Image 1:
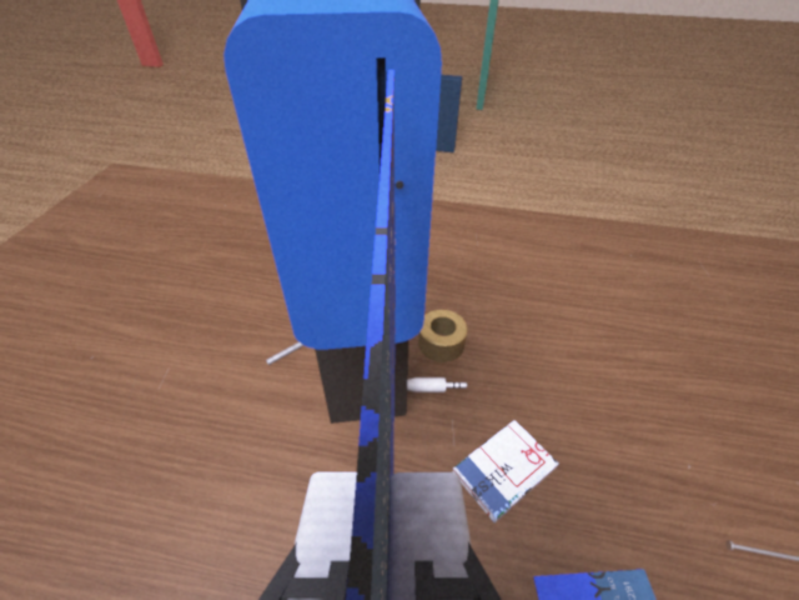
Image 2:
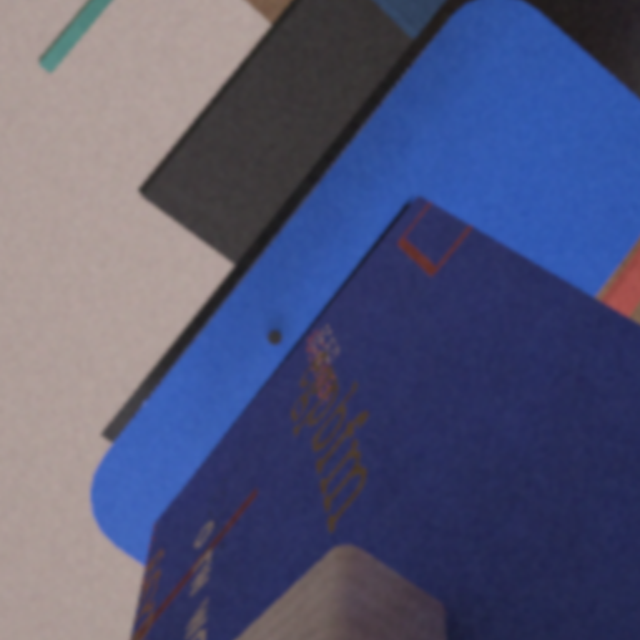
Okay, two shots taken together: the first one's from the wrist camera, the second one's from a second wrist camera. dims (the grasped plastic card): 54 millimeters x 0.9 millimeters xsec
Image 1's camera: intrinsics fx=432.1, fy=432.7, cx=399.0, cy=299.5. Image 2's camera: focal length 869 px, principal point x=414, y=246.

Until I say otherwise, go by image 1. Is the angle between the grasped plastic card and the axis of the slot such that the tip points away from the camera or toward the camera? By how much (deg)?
away, 6.4°
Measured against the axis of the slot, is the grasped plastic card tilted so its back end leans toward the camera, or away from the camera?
toward
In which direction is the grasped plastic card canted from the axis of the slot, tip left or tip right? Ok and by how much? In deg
right, 6.0°
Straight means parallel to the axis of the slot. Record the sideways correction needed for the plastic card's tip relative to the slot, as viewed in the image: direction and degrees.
Left, 6.0°
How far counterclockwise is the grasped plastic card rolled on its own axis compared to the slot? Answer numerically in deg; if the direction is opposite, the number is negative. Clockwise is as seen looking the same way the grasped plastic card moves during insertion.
0.0
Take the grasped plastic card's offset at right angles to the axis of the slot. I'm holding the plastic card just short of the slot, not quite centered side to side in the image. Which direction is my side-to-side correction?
Leftward.
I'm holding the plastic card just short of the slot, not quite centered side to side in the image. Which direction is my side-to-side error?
Rightward.
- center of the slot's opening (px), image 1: x=383, y=185
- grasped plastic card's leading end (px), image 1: x=392, y=204
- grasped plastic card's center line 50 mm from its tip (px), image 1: x=388, y=381
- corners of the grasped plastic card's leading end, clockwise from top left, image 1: x=389, y=78, x=393, y=78, x=395, y=293, x=392, y=293
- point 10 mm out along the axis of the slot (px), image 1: x=388, y=208
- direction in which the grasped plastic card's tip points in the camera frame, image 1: [0.00, -0.64, 0.77]
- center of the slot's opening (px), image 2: x=296, y=353
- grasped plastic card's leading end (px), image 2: x=288, y=361
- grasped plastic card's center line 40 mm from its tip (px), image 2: x=313, y=504
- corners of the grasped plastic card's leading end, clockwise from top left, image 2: x=411, y=203, x=417, y=207, x=166, y=518, x=160, y=514
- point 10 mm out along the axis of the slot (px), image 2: x=298, y=365
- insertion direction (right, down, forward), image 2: [-0.16, -0.02, 0.99]
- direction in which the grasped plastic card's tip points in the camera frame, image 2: [-0.19, -0.17, 0.97]
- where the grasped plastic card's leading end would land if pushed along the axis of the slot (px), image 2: x=287, y=351
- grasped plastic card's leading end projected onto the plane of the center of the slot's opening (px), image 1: x=388, y=183
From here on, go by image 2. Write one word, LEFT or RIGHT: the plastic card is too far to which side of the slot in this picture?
LEFT
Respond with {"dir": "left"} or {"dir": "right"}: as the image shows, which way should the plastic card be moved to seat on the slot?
{"dir": "right"}
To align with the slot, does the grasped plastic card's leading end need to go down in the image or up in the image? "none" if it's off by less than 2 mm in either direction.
none
